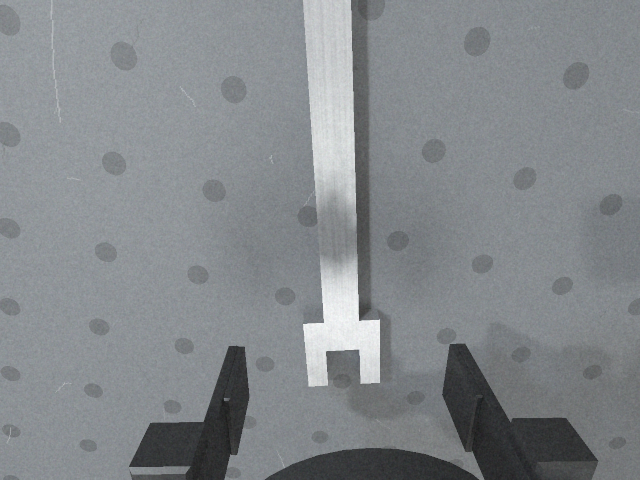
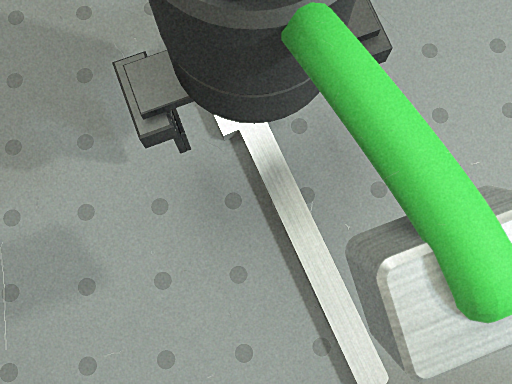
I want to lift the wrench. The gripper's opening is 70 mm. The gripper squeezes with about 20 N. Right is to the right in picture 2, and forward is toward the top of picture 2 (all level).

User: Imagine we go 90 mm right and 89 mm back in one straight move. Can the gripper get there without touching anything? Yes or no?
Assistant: Yes
